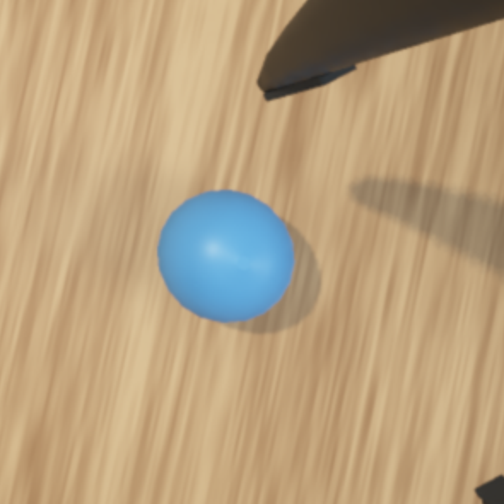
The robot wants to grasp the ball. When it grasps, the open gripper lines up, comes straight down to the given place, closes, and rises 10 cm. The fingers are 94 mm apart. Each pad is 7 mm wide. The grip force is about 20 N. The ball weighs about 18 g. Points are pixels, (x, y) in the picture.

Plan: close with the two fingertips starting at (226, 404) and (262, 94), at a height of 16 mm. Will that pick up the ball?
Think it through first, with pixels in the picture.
Way in: clear.
The fingers overlap it by 23 mm from their tips.
Width at the pads: 37 mm
Once gripped, the pads press on it about 10° from head-on.
Weight: about 18 g
Center of mass: (224, 255), 7 mm horizontally from the middle of where it's gripped
The pads can hold that.
Answer: Yes
